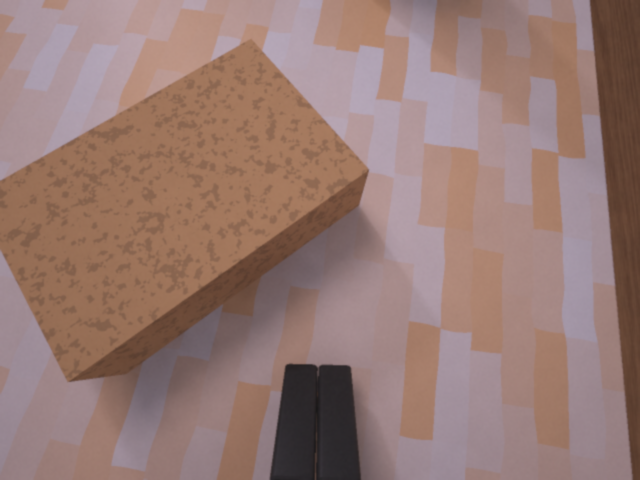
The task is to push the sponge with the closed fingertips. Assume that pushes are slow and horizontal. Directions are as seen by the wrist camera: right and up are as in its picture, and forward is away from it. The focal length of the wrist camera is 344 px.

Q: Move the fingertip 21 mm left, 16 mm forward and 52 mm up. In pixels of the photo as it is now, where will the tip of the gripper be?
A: (261, 224)

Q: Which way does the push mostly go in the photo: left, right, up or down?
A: up

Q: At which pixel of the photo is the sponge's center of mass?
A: (190, 201)

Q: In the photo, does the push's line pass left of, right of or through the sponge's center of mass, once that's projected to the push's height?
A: Right of it

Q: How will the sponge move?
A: It slides, and turns counterclockwise by about 15° (seen from above).
